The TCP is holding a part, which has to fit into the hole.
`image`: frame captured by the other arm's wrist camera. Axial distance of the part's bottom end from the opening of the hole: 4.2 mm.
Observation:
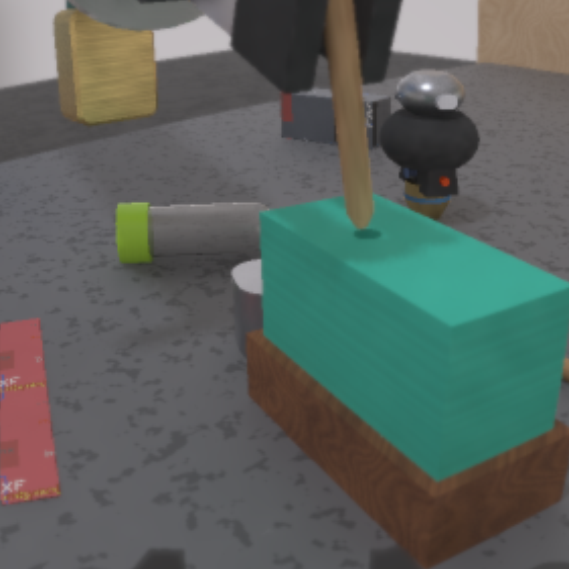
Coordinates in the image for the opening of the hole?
(367, 233)

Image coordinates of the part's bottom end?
(361, 224)

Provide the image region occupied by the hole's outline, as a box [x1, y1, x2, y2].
[352, 228, 382, 239]

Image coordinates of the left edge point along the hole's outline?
(352, 233)

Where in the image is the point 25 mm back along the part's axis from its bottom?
(351, 132)

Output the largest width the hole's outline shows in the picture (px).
30 px

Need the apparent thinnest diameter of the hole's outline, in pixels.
10 px

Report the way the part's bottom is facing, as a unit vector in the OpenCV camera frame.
[0.15, 0.77, 0.62]

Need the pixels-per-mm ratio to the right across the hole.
4.1

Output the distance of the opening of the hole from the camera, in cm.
19.1 cm

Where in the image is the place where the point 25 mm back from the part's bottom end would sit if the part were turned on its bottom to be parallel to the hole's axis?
(362, 119)

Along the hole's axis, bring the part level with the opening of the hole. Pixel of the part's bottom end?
(361, 241)

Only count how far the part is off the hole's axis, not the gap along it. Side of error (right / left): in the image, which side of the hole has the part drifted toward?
Left

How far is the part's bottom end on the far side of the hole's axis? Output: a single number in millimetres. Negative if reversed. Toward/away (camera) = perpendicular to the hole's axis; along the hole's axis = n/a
-4.9

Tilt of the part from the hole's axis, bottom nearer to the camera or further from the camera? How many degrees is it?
further, 18 deg
